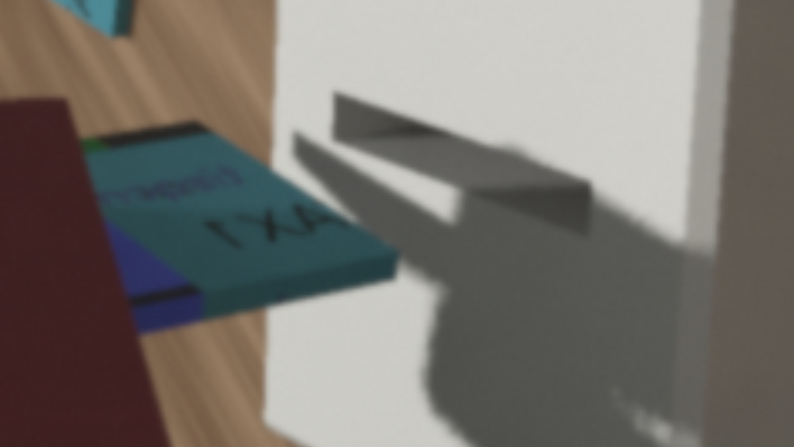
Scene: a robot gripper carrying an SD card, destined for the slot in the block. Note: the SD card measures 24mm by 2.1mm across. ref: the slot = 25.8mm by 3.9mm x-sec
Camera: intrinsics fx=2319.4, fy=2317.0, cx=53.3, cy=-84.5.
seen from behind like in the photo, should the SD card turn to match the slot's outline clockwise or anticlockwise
anticlockwise

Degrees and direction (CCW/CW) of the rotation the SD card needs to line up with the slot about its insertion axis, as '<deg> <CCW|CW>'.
8 CCW

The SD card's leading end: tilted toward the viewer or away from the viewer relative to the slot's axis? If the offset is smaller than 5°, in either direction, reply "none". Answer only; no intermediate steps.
none

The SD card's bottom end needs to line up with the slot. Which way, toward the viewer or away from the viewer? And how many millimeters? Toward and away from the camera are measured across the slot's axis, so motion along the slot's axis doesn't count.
toward, 9.2 mm

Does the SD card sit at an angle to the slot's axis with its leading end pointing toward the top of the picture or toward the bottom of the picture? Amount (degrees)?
down, 1°

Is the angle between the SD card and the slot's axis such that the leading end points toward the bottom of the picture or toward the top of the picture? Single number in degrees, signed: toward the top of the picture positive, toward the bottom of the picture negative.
-1
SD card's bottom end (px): (293, 195)
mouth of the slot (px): (453, 159)
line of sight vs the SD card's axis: 54°
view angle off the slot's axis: 48°
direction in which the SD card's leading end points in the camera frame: [0.85, -0.08, 0.52]
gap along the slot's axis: 7.3 mm
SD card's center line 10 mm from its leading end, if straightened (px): (180, 218)
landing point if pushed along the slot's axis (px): (370, 178)
